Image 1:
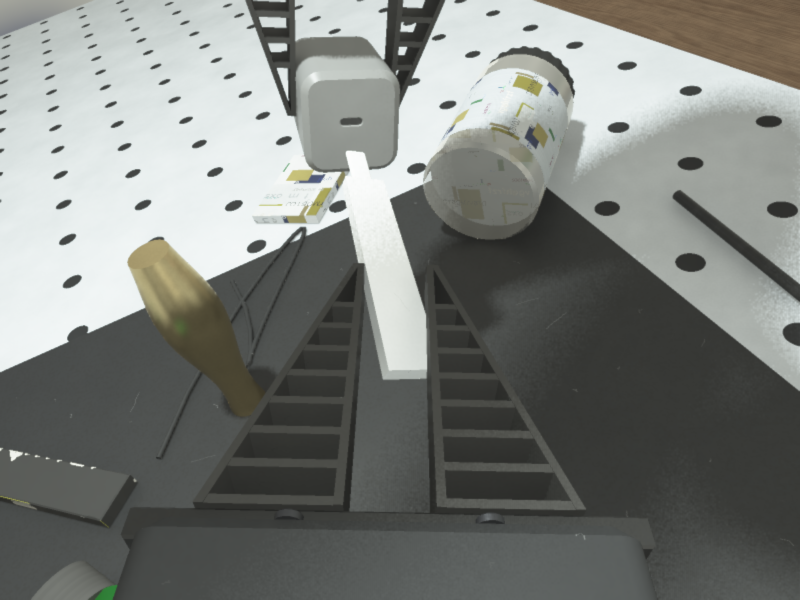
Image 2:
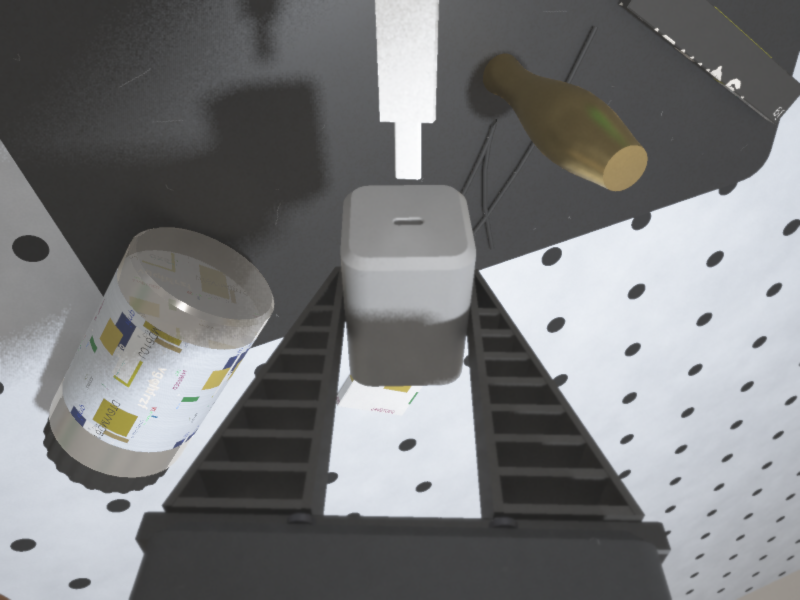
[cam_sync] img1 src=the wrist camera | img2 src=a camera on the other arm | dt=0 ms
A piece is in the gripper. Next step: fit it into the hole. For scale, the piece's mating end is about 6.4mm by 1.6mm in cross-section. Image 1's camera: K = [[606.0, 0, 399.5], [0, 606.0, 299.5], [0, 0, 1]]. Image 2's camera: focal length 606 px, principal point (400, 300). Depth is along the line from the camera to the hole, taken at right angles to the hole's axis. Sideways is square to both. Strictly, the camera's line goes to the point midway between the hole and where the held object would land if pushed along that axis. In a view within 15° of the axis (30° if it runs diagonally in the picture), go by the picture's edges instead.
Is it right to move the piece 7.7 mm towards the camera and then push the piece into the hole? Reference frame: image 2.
No. Tilt the piece's rear end 18° towards the camera, pivoting on its tip. Roll it 14° counterclockwise, as seen from its rear end. Then make that move, and slide it straight in.
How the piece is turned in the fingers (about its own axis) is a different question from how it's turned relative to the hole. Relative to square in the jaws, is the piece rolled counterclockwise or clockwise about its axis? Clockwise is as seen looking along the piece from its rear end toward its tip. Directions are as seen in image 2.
Clockwise
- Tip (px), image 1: (355, 153)
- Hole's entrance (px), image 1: (351, 122)
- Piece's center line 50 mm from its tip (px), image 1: (386, 272)
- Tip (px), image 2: (408, 178)
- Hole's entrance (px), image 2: (408, 221)
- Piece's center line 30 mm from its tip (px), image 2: (407, 46)
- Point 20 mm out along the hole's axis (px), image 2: (409, 148)
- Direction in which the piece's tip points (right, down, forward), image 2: [0.01, 0.90, 0.44]
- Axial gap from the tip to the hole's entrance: 7.5 mm
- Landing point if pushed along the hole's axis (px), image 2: (407, 203)
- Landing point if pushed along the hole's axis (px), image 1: (351, 144)
